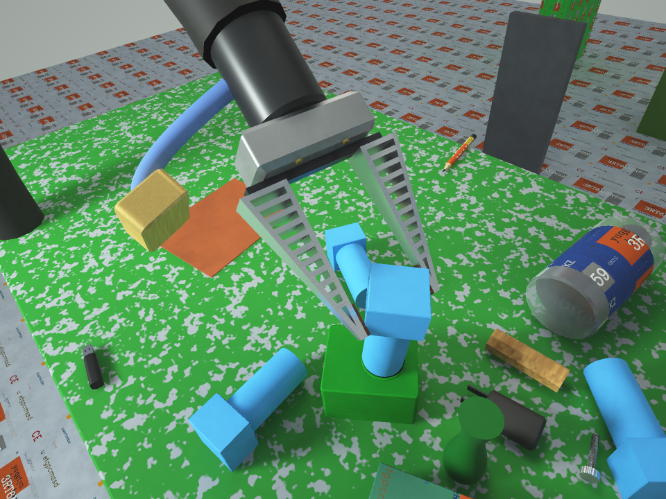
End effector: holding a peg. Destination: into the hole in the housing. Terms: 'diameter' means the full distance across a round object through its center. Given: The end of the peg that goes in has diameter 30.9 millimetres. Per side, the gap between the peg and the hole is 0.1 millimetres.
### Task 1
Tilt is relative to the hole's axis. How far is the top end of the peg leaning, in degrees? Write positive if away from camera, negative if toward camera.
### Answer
-5°

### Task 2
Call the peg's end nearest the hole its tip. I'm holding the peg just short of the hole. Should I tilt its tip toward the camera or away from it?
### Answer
Toward the camera.

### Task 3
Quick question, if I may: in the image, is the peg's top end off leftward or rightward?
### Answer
It is off 6° rightward.

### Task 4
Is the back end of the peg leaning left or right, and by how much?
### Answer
Right, 6°

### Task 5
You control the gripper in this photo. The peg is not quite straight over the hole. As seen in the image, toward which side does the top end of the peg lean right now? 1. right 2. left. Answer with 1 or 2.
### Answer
1
